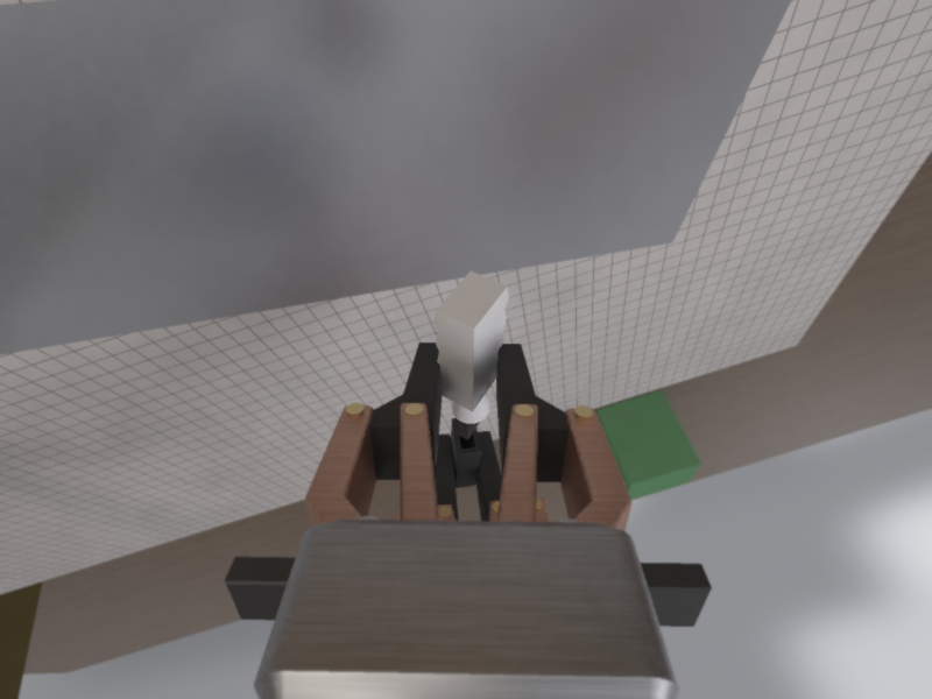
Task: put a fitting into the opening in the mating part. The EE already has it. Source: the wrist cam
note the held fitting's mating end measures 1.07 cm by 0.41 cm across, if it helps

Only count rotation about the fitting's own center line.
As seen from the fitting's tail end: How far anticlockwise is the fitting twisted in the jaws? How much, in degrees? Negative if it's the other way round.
-30.6
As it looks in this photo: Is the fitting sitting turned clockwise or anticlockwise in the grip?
clockwise
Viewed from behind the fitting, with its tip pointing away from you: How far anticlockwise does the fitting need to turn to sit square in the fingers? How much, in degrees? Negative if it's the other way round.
30.6
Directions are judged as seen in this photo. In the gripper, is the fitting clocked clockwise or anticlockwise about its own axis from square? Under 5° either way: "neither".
clockwise
